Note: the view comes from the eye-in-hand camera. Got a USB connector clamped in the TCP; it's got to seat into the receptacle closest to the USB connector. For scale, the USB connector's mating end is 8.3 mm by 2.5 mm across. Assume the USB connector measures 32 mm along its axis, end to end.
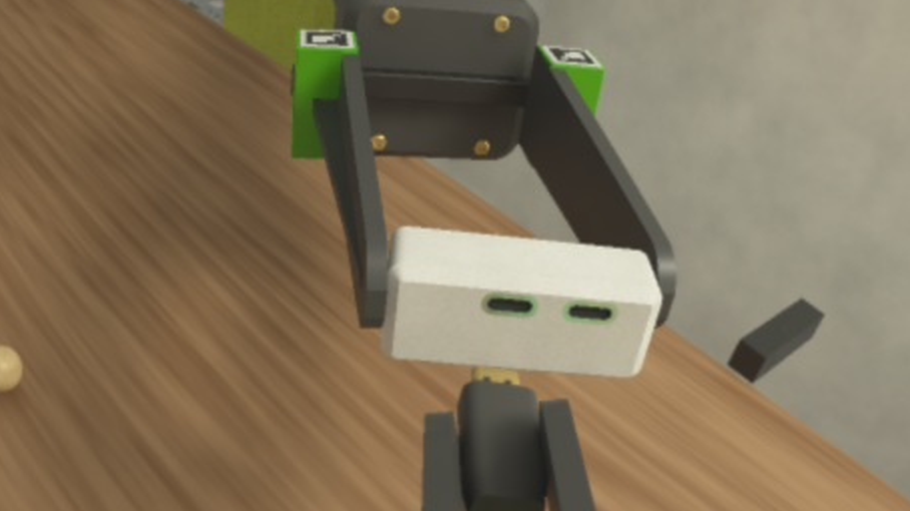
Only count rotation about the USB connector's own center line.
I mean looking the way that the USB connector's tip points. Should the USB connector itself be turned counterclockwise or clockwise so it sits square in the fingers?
counterclockwise

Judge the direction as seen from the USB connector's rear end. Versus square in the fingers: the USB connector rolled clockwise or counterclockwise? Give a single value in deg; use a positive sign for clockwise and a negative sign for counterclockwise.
18

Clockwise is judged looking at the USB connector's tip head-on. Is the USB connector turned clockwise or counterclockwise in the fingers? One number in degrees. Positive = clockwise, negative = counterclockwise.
-18
